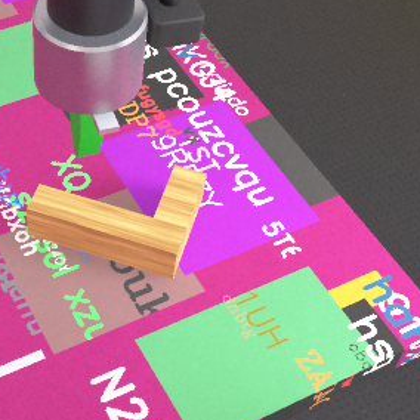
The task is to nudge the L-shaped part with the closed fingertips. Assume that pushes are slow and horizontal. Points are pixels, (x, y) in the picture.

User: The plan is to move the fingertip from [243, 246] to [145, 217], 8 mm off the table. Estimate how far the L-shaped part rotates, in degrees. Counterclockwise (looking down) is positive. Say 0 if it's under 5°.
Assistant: 22

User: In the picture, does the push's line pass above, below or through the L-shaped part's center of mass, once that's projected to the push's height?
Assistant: Above it

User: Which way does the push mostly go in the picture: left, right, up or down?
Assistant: left
